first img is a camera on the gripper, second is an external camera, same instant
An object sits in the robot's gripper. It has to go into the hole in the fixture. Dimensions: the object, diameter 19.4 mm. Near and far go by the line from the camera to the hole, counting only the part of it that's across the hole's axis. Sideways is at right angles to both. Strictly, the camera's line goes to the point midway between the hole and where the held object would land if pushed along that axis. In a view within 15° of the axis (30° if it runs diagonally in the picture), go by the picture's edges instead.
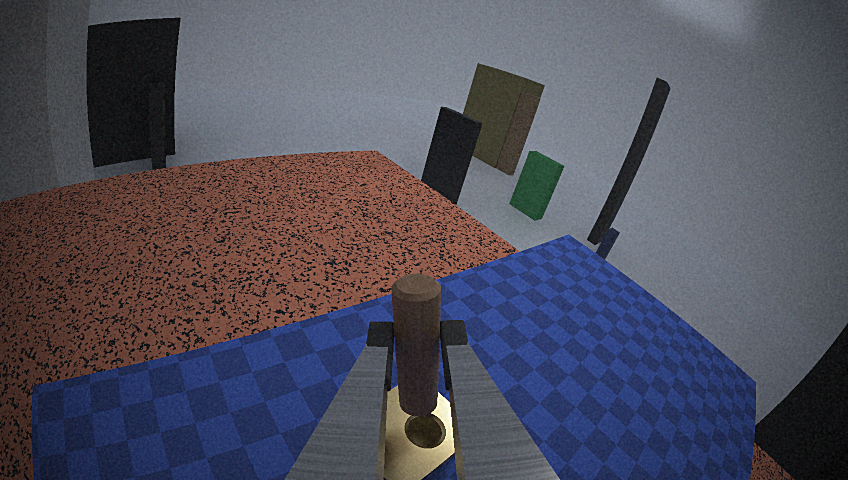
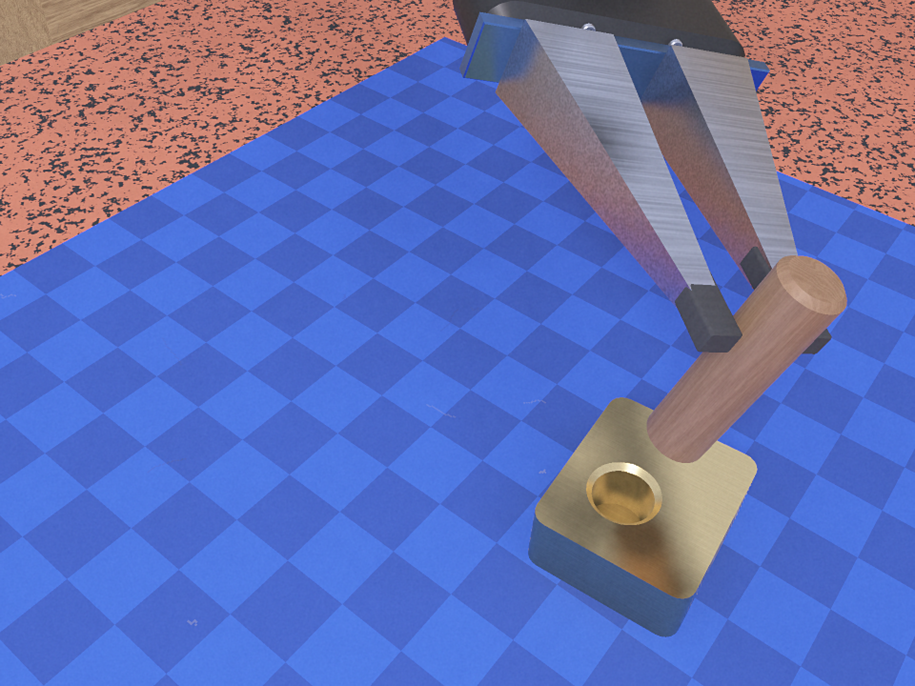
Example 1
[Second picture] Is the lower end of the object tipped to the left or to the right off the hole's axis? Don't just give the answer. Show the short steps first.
Lower end at x=672, y=438
50 mm back along its center line: x=764, y=337
If it were straight, that would be at x=712, y=319
The difference has a component of 55.3 px to the right
At about 3.96 px/mm, that's 55.3 / 3.96 = 14.0 mm
Its back end leans asin(14.0 / 50) = 16° that way, so its lower end points to the left
So: left

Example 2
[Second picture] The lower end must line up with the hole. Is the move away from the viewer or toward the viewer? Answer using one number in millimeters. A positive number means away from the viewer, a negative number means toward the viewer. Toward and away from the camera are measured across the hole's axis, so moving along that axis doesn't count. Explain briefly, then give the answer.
The second picture: lower end at x=672, y=438, hole at x=624, y=492
The first picture: lower end at x=418, y=404, hole at x=425, y=429
Let g be the gap along the axis, d the offset away from the second picture's camera, and s the offset to the right in the second picture
s ≈ 9.1 mm
In the second picture it looks 19.9 mm out along the axis: 0.61 g + 0.8 d - 0.02 s = 19.9
In the first picture it looks 10.0 mm out along the axis: 0.5 g - 0.86 d + 0.13 s = 10.0
Solving: g = 26.3 mm, d = 5.0 mm
So: -5.0

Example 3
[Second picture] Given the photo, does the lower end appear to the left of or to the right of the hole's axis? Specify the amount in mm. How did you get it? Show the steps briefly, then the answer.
Lower end at x=672, y=438, hole at x=624, y=492
Gap along the axis ≈ 26.5 mm
Pushed straight in, it lands at x=655, y=490
Its miss has a component of 29.0 px to the right
Scale that way ≈ 3.17 px/mm
Offset = 29.0 / 3.17 = 9.1 mm
So: 9.1 mm right
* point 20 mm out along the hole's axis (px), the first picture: x=434, y=414
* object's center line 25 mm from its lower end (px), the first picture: x=417, y=371
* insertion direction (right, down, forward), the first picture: [-0.24, 0.83, 0.51]
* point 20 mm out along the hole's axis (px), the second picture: x=635, y=454
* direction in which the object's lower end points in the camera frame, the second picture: [-0.31, 0.62, 0.72]
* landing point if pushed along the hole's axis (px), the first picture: x=407, y=426

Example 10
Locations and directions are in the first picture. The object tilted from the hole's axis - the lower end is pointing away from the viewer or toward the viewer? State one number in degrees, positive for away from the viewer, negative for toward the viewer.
-2

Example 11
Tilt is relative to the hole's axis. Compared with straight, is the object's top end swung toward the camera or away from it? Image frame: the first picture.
The top end is swung away from the camera.
